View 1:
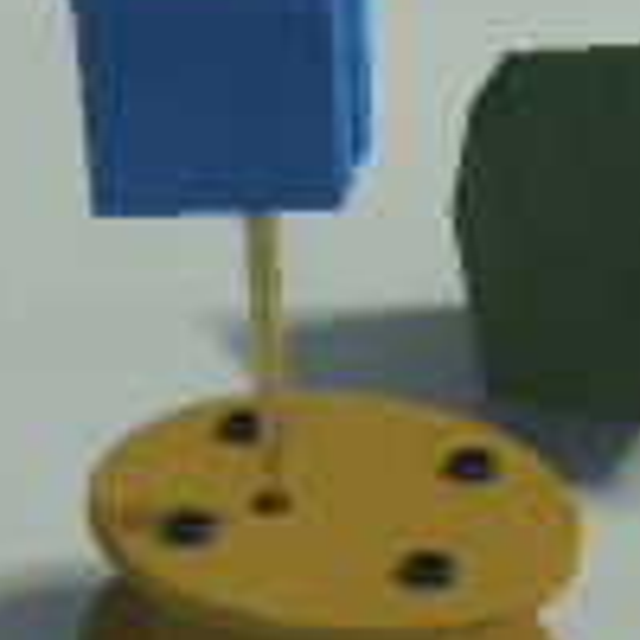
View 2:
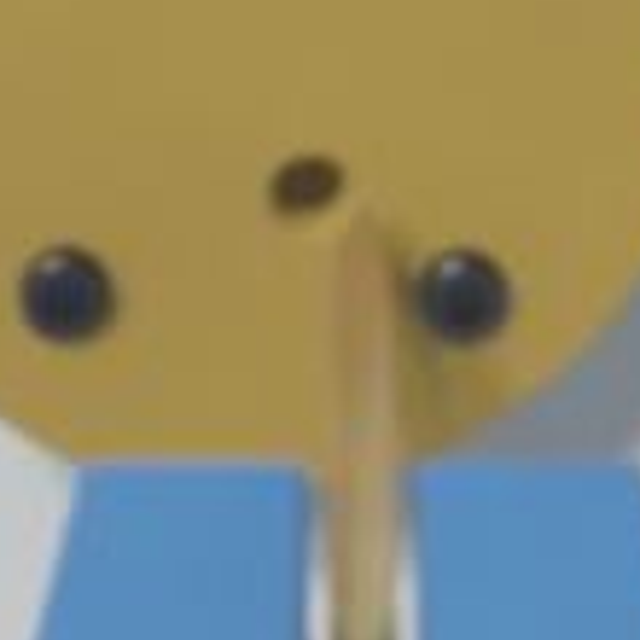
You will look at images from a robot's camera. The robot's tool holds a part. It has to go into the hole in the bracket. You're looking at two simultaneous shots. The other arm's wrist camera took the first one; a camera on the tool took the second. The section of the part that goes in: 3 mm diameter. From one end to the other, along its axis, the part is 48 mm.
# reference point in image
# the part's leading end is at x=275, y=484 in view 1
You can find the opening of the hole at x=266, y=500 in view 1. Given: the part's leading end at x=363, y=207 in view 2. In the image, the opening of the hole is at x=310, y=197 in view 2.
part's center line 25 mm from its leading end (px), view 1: x=261, y=224
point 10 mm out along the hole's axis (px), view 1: x=274, y=407
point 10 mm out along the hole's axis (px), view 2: x=338, y=295
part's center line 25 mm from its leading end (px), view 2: x=363, y=560
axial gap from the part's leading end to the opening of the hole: 3.2 mm
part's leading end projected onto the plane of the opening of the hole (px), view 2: x=353, y=178
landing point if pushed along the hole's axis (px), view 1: x=272, y=513

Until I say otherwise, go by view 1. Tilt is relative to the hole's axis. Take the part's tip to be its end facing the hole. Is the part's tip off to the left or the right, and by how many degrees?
The right, 8°

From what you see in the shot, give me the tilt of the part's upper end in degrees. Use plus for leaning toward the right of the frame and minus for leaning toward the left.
-8°

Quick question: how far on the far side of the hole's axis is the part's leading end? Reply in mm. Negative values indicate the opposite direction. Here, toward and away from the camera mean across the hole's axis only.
-2.3

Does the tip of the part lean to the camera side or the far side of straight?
It leans to the camera side, by 10°.

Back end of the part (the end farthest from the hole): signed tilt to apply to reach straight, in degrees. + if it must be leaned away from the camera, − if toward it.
-10°

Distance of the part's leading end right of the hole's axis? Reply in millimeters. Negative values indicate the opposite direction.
0.7

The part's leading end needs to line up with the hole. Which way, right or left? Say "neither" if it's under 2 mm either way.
neither
